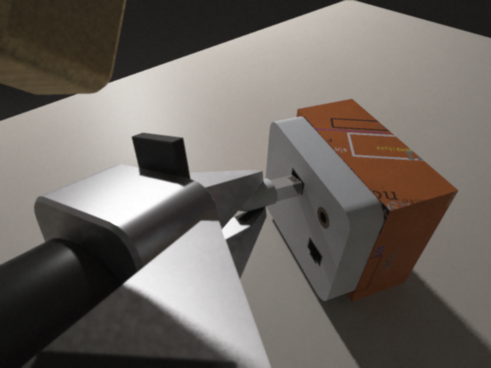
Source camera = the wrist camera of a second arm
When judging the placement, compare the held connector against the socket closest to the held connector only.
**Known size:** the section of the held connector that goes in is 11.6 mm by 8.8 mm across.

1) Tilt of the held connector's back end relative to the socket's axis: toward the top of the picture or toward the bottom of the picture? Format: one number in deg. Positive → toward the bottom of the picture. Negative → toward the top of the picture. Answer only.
0
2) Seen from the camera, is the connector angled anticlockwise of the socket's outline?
Yes
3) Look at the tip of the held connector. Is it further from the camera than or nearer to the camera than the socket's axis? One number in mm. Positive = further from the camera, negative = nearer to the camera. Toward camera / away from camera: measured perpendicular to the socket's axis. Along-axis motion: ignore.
0.2
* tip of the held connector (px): (297, 184)
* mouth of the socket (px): (297, 181)
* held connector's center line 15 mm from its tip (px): (271, 190)
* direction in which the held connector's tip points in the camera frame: [0.93, -0.23, 0.28]
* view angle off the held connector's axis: 66 degrees
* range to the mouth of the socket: 19.3 cm
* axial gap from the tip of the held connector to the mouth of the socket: 0.2 mm
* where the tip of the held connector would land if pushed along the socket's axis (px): (297, 184)
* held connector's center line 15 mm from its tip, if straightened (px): (271, 190)
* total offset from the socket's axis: 1.5 mm
